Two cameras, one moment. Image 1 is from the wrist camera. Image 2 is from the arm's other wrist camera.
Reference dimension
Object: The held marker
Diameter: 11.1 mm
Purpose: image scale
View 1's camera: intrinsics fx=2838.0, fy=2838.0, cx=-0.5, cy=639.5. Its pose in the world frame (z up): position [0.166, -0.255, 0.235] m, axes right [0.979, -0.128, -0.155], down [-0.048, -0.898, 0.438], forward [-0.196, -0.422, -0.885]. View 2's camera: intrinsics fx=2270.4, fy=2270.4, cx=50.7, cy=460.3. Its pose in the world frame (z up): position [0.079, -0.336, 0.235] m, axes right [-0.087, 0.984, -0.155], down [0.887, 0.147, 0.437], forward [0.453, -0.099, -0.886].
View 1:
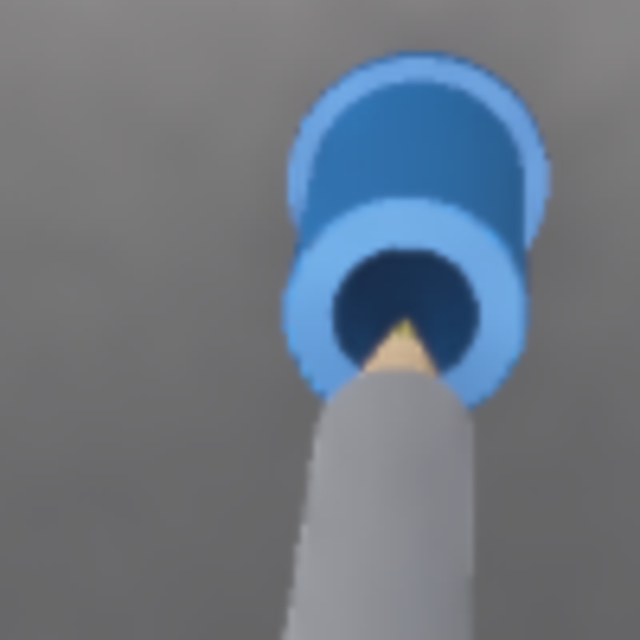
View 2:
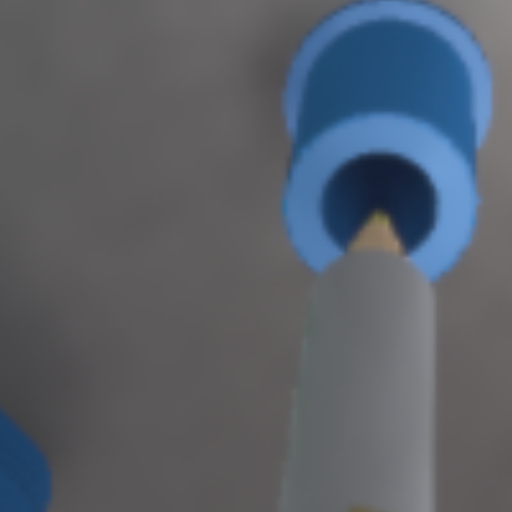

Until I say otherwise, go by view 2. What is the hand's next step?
It's lined up and straight, so slide it straight in.
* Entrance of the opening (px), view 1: (405, 316)
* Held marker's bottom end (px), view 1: (403, 329)
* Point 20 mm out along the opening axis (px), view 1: (397, 409)
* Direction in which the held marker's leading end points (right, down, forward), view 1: [0.15, -0.44, 0.89]
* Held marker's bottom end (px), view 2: (378, 218)
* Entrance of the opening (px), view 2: (379, 207)
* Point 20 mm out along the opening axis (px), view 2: (373, 282)
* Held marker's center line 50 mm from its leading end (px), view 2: (361, 438)
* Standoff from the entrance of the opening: 3.1 mm
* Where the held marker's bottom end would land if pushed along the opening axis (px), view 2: (379, 207)
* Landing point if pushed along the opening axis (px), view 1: (405, 316)
